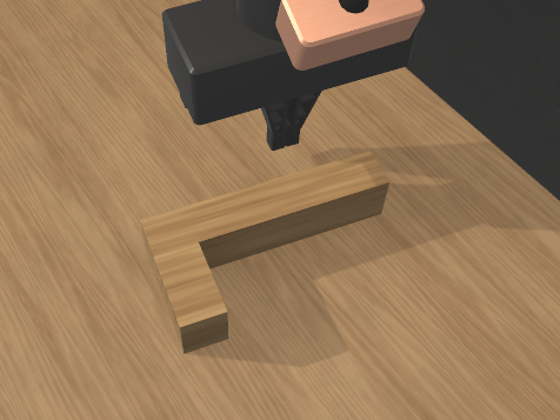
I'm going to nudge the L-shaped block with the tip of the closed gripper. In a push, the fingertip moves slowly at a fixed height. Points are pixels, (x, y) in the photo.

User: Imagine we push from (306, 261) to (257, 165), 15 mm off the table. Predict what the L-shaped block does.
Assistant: It slides, and turns counterclockwise by about 40° (seen from above).
